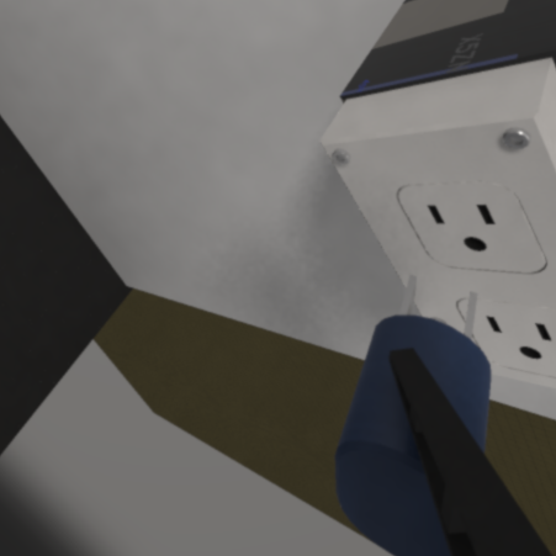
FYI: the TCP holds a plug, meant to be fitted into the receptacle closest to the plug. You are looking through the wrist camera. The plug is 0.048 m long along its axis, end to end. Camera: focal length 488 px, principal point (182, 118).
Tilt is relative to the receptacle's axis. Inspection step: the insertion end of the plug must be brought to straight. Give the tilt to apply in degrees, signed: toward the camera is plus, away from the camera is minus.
9°
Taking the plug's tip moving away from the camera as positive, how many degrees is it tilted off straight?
9°
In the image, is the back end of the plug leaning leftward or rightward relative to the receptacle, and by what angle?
Rightward, 4°
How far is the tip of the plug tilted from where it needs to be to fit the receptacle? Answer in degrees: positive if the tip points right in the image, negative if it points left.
-4°
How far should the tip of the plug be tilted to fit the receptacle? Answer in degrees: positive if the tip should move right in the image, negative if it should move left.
+4°
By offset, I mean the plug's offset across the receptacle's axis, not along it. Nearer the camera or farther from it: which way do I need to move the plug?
Nearer the camera.
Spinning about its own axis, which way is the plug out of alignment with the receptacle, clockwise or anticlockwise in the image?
It's out clockwise.
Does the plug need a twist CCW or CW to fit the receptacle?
It needs a 23° twist CCW.
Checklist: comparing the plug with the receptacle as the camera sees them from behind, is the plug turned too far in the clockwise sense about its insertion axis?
Yes
